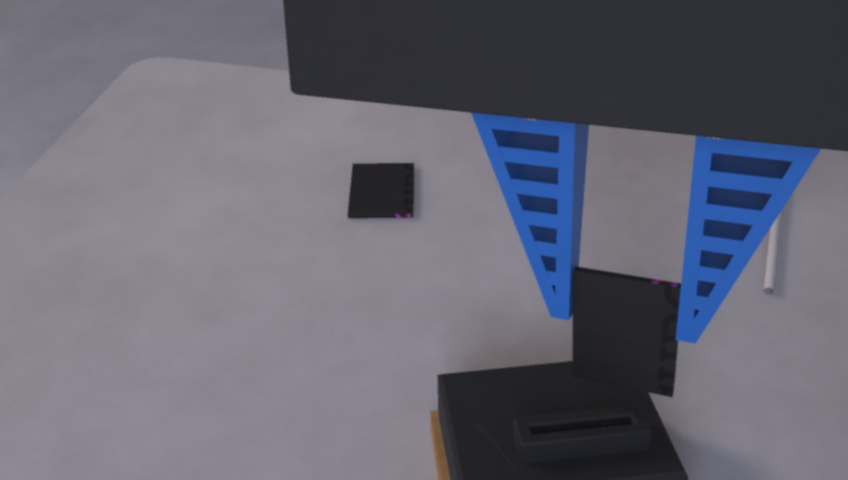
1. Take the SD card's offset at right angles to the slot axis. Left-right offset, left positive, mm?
-8 mm
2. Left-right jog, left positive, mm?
8 mm
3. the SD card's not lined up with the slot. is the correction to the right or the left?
to the left
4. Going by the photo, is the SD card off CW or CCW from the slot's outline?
It's off 29° CW.
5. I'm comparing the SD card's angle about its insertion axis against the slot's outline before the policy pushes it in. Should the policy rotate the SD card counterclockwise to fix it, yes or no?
Yes.
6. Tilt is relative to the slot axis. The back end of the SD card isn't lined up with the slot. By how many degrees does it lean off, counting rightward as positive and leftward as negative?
-3°
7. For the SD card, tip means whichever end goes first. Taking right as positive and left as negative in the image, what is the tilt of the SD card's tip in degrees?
3°
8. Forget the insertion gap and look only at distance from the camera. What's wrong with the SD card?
Too far from the camera.
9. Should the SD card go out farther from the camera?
No
